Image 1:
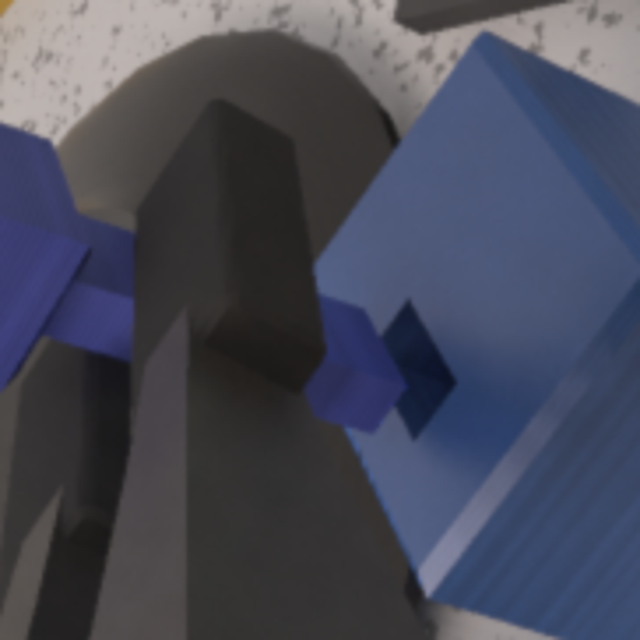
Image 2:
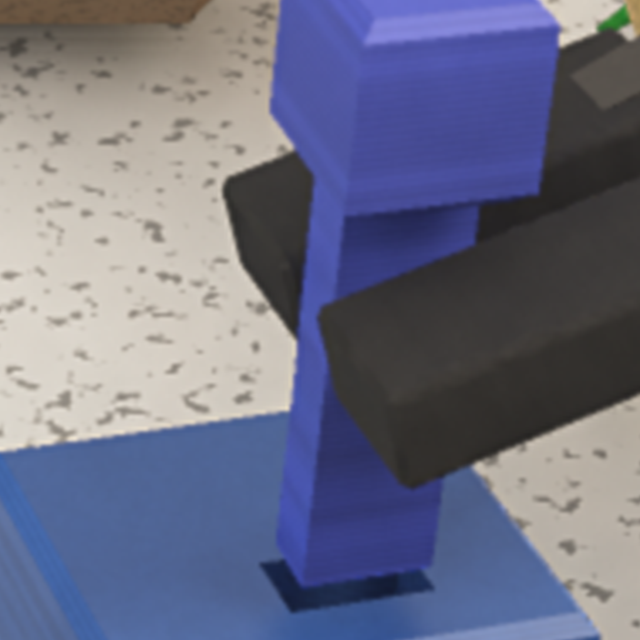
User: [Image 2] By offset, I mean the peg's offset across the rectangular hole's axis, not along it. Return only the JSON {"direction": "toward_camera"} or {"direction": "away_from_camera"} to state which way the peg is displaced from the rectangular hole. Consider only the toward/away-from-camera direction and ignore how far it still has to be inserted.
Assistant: {"direction": "toward_camera"}

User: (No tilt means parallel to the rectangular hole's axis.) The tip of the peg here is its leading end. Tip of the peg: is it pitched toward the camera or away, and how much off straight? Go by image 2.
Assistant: Away, 2°

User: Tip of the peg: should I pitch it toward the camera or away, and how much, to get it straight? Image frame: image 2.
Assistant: Toward, 2°
